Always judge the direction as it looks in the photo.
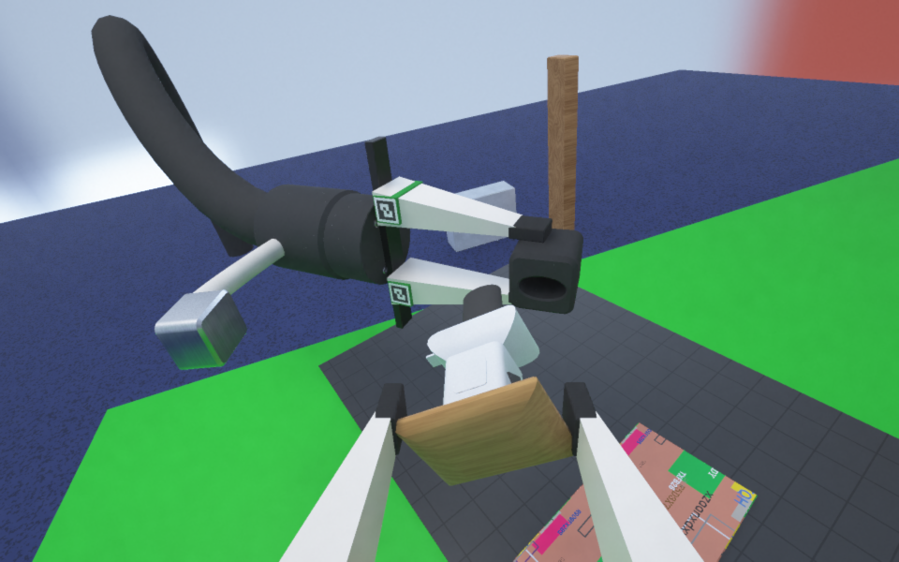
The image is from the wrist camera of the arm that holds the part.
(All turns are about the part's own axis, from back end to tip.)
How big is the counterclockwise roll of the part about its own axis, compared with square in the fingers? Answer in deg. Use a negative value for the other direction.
+25

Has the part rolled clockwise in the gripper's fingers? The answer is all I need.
No
